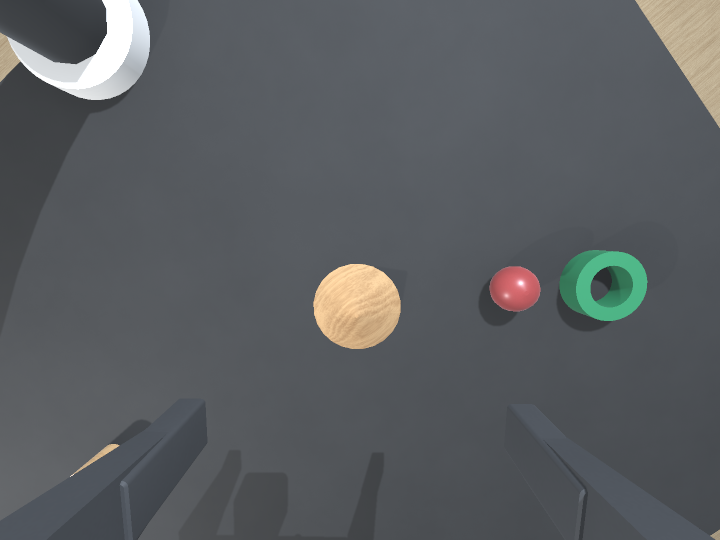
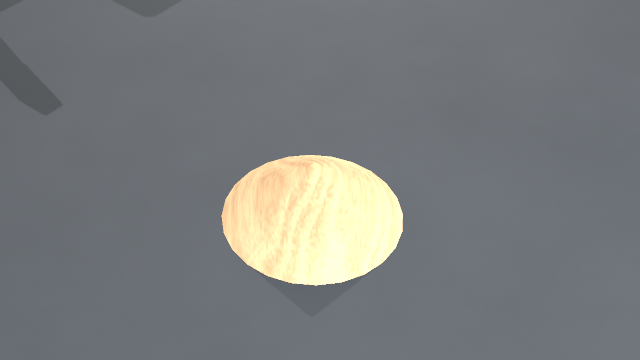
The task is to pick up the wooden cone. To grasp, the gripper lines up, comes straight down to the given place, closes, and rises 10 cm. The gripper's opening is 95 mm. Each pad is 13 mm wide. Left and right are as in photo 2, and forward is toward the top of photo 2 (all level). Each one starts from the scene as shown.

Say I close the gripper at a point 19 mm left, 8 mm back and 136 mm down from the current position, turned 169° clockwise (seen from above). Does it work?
No

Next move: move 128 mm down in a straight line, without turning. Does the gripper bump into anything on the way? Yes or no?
No
